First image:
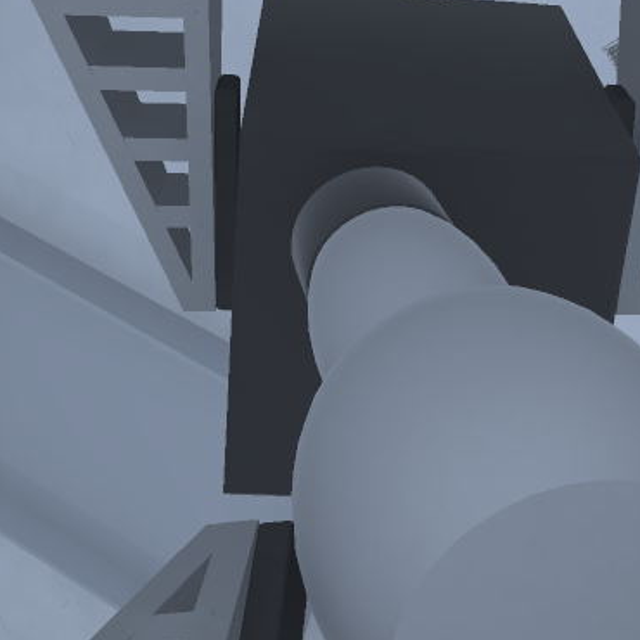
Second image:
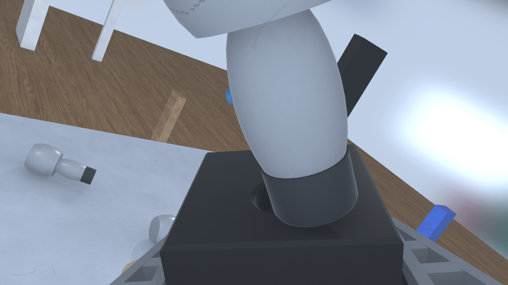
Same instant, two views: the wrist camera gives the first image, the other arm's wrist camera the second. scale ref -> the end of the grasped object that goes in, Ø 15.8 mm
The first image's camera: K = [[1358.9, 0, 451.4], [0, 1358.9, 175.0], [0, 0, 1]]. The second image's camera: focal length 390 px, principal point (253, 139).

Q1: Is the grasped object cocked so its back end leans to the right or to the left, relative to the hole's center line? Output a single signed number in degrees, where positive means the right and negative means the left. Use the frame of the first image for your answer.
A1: 11
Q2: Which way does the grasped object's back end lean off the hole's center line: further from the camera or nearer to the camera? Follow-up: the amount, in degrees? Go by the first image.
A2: 0°
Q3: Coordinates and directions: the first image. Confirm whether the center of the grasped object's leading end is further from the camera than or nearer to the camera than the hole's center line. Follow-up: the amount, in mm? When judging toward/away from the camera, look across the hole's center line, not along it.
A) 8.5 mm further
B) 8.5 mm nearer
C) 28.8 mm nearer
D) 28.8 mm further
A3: B
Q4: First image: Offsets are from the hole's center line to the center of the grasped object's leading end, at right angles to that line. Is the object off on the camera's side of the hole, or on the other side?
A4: the camera's side
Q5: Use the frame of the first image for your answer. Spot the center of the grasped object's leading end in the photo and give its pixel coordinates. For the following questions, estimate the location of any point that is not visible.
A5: (367, 236)
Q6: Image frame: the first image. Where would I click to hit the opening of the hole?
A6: (399, 298)
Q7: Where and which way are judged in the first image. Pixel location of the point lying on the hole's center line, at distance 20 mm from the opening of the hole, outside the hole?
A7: (408, 403)
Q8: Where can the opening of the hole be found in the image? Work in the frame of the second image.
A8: (293, 193)
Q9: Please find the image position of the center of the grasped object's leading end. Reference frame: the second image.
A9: (315, 202)
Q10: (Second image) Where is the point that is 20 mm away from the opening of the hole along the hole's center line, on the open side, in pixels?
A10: (287, 99)
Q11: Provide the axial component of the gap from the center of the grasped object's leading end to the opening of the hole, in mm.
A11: 2.3 mm
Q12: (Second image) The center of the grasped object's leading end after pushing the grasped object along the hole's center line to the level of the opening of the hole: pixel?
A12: (315, 212)
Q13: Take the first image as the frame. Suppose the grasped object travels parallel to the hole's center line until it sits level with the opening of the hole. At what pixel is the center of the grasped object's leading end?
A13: (367, 227)
